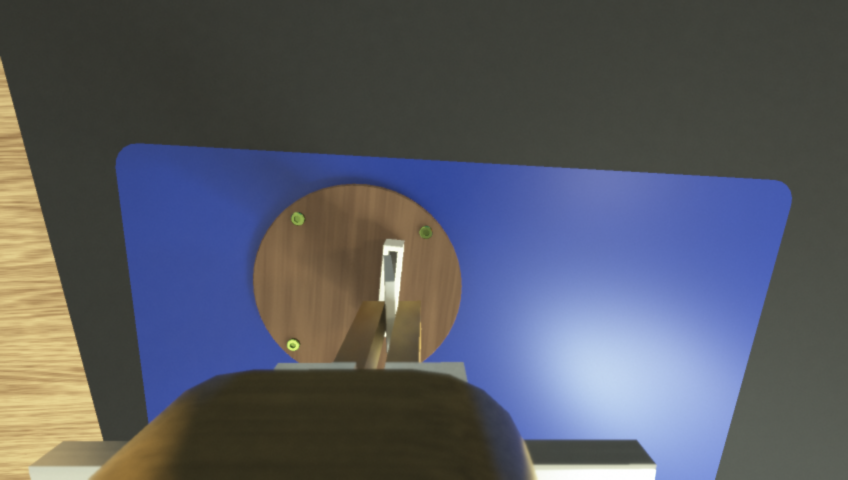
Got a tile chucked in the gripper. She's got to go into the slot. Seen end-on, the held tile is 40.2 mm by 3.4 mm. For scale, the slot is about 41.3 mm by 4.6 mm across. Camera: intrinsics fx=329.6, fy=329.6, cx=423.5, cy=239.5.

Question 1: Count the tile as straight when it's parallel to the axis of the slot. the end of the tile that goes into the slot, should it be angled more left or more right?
right
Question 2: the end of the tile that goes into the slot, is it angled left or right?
left
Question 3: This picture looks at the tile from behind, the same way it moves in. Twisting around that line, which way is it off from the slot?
Counterclockwise.
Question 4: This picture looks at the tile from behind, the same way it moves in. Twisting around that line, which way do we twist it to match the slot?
Clockwise.
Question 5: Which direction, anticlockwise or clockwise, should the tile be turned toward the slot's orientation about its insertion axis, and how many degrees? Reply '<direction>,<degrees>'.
clockwise,6.8
